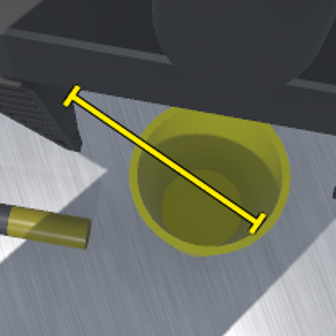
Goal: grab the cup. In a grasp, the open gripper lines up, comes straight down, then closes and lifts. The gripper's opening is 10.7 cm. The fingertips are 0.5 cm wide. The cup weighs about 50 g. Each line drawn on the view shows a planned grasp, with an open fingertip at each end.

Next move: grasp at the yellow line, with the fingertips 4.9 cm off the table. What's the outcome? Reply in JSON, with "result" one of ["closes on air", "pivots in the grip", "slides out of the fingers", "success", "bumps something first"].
{"result": "bumps something first"}
